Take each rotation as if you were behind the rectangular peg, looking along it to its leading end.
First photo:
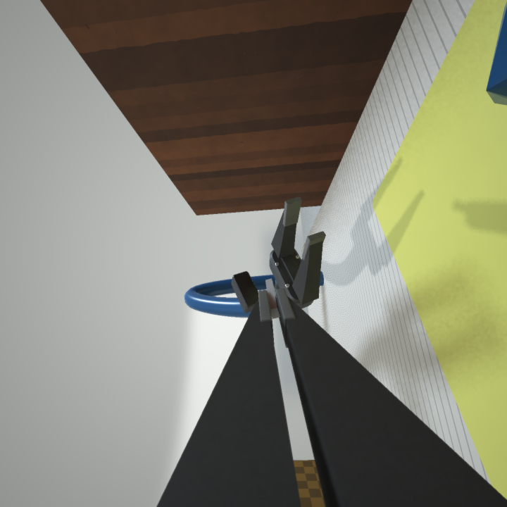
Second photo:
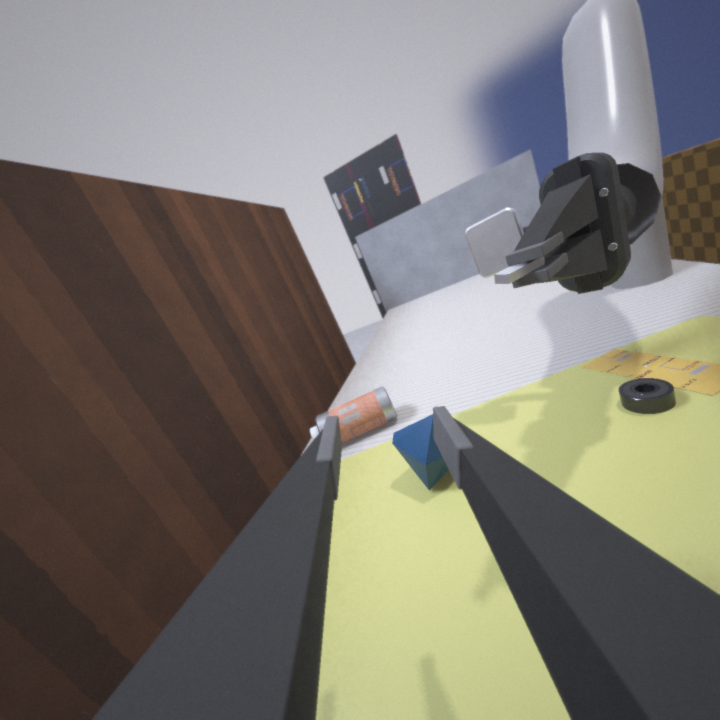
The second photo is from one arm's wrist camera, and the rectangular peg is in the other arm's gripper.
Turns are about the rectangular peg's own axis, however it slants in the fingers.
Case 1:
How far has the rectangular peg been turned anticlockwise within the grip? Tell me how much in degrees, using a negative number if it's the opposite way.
10.5
